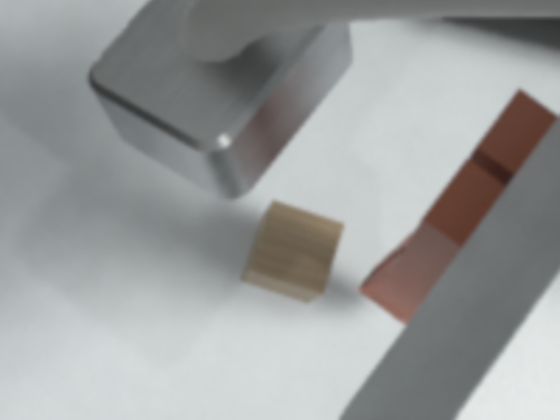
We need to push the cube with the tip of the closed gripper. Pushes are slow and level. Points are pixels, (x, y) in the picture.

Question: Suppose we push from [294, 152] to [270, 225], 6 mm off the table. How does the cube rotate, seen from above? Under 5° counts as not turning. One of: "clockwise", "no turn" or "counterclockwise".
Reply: counterclockwise
